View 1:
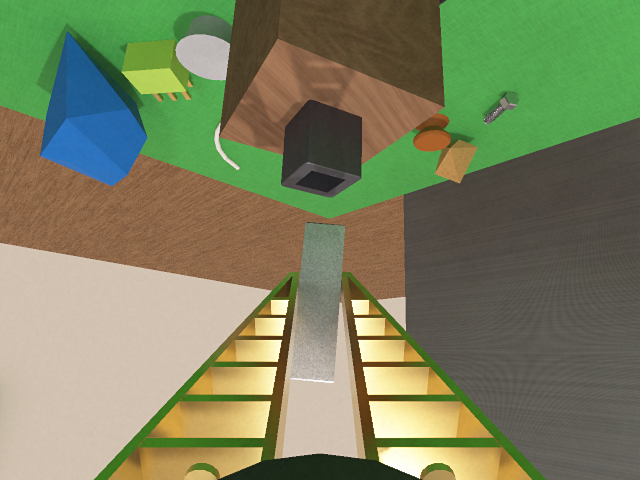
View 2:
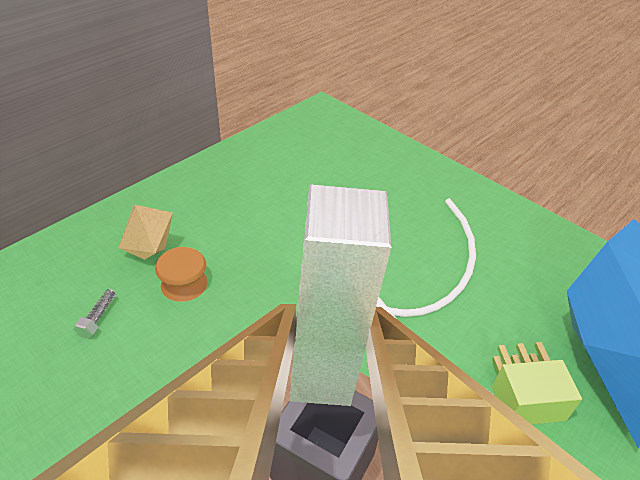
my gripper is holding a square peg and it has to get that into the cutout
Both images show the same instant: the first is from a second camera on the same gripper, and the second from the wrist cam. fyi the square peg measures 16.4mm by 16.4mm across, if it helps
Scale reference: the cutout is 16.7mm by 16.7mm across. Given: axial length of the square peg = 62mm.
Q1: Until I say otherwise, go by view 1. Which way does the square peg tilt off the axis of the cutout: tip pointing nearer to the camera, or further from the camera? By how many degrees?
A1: 1 degree further
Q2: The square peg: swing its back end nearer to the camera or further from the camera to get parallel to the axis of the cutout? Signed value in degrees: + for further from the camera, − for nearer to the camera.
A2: +1
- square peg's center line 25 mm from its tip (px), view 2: [329, 323]
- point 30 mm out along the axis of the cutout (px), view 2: [333, 365]
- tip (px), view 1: [325, 229]
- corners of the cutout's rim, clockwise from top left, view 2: [317, 387], [364, 412], [338, 458], [289, 429]
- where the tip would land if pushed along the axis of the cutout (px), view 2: [317, 415]
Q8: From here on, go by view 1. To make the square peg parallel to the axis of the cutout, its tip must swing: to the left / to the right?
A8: left
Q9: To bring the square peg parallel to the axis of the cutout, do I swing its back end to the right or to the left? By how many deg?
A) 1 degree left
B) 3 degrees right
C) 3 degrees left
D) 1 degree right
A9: B
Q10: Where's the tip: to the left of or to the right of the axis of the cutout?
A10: right
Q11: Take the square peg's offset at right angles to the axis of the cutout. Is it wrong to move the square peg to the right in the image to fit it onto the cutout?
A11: Yes
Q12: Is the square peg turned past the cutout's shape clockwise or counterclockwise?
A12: counterclockwise
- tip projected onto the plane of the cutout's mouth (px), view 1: [326, 184]
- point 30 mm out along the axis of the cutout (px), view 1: [317, 247]
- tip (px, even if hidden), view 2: [320, 377]
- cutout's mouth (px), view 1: [320, 182]
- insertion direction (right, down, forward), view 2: [-0.04, 0.71, 0.70]
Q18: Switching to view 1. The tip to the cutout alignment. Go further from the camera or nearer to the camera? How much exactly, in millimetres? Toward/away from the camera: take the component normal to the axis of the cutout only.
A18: 1.7 mm nearer
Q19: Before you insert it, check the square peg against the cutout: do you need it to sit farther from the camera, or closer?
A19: Closer
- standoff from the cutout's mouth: 21.3 mm
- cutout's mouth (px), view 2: [327, 420]
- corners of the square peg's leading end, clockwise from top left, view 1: [306, 222], [343, 225], [342, 236], [307, 233]
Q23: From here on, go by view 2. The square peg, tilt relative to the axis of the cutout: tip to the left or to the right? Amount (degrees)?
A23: 3 degrees left
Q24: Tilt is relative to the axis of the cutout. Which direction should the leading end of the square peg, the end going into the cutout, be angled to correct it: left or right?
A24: right
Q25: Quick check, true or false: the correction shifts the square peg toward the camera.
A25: True
